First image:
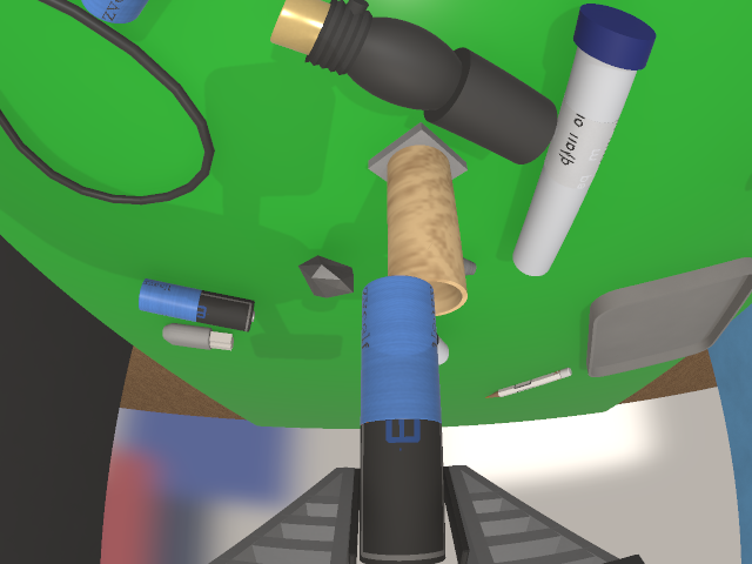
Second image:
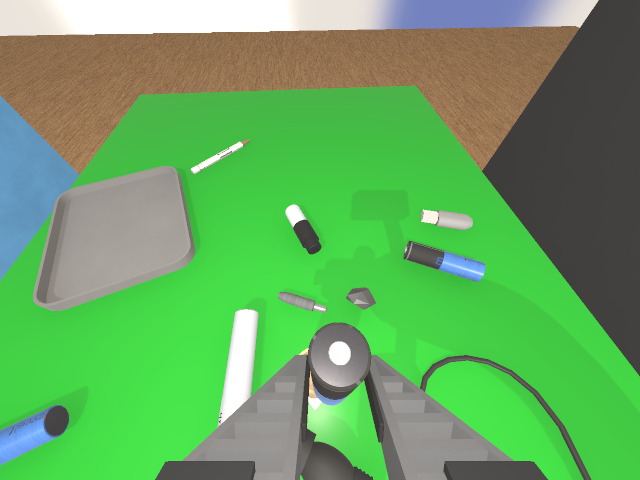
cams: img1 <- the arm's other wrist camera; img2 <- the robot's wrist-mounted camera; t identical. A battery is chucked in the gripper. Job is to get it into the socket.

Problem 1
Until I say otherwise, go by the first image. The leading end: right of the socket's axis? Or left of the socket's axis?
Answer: Left
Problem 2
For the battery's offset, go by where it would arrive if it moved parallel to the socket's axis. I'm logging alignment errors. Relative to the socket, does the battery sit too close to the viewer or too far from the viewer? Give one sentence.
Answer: It sits too close to the viewer.
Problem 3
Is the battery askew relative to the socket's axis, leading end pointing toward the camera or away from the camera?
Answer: Toward
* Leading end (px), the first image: x=397, y=292
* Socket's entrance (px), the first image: x=427, y=299
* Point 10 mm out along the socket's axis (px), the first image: x=429, y=332
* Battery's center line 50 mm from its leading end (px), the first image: x=402, y=495
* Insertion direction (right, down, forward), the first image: [0.01, -0.86, 0.52]
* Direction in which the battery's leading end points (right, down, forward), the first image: [0.00, -0.87, 0.49]
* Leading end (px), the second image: x=331, y=383
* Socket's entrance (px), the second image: x=314, y=369
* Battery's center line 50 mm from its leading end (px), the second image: x=336, y=363
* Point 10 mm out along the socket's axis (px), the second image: x=314, y=366
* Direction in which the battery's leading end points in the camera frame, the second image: [0.00, 0.61, 0.79]
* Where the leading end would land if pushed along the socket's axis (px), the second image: x=331, y=383
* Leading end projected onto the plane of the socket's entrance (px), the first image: x=397, y=286
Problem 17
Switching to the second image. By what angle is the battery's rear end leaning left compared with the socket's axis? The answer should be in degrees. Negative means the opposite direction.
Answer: 1
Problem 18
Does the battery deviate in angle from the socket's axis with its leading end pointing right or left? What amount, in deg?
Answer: Right, 1°
